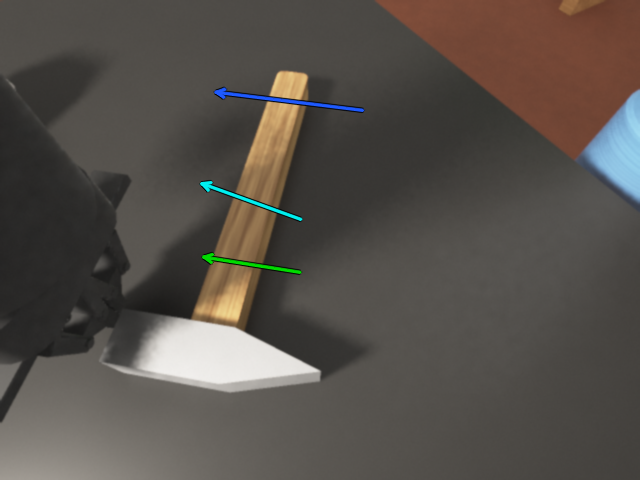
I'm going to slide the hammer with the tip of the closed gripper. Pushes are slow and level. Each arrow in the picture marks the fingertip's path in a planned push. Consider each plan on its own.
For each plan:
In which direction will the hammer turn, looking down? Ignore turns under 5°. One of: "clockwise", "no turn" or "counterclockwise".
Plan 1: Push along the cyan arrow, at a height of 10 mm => counterclockwise
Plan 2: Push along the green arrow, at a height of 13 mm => counterclockwise
